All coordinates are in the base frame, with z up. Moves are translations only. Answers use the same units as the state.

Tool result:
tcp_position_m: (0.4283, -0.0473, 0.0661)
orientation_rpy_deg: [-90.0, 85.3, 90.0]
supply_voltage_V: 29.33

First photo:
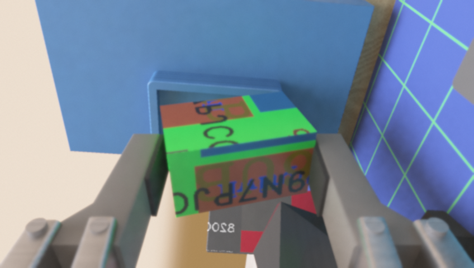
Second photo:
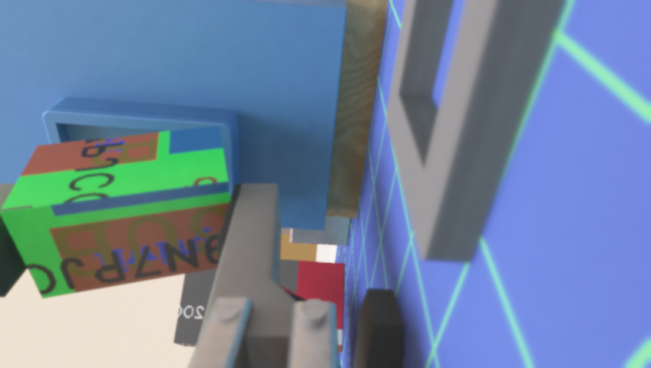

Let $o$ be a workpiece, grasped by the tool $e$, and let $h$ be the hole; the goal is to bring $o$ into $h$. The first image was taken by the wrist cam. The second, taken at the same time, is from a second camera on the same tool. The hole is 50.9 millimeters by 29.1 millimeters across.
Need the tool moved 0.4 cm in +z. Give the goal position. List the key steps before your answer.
Now at (0.4283, -0.0473, 0.0661)
Move by (0.0000, 0.0000, 0.0040)
x: 0.4283 + 0.0000 = 0.4283
y: -0.0473 + 0.0000 = -0.0473
z: 0.0661 + 0.0040 = 0.0701
Answer: (0.4283, -0.0473, 0.0701)
